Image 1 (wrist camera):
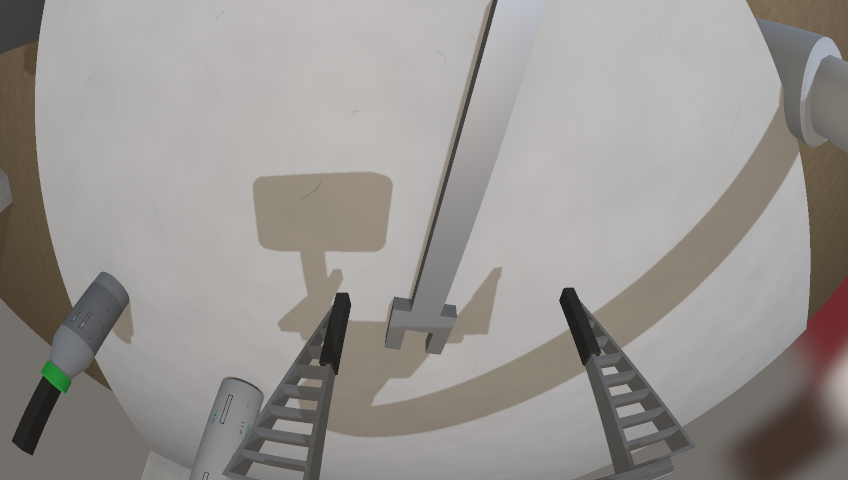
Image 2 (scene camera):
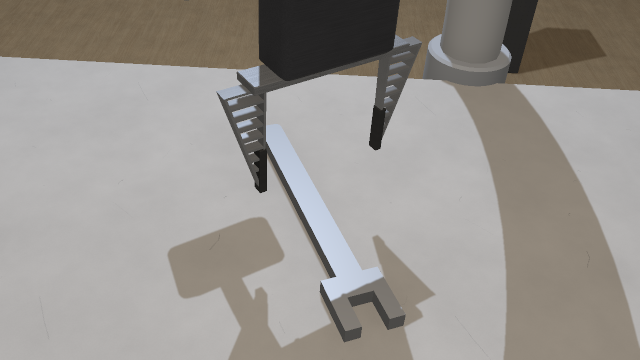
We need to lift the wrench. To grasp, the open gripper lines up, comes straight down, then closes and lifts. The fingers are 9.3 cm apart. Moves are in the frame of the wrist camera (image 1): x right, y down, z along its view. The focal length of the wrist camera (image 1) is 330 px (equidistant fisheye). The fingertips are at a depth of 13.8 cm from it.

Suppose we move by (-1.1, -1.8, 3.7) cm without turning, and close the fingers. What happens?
The fingers miss it, and close on air.

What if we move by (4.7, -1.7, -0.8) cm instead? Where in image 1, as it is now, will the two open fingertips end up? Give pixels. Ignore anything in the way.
(462, 259) and (653, 254)

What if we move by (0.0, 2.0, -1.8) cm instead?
(342, 356) and (574, 348)
